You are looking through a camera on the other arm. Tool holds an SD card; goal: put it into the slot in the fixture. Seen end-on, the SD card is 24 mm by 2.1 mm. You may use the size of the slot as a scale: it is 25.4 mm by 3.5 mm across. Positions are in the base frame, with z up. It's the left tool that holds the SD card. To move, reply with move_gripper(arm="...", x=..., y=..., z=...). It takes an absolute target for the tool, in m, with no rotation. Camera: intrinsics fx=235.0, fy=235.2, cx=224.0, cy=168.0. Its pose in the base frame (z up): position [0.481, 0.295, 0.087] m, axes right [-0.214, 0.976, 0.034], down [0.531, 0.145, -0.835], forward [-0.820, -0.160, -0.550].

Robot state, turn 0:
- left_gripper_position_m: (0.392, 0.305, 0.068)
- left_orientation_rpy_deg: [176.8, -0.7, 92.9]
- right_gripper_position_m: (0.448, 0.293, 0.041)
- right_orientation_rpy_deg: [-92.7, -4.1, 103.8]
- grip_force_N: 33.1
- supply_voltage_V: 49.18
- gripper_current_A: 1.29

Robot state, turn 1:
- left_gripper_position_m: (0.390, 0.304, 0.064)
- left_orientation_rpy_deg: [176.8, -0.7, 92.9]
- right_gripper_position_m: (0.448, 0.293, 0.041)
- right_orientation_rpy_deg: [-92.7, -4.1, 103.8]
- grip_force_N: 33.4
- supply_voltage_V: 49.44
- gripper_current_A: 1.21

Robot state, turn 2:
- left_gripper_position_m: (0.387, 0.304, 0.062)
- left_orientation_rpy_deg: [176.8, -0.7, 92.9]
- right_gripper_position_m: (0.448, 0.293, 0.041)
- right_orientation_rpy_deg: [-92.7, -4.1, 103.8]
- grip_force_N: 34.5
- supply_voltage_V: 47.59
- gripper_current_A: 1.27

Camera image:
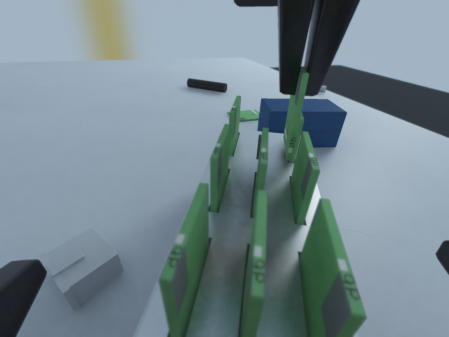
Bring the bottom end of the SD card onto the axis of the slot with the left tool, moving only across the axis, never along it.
move_gripper(arm="left", x=0.381, y=0.293, z=0.062)
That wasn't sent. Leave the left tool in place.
move_gripper(arm="left", x=0.387, y=0.304, z=0.062)
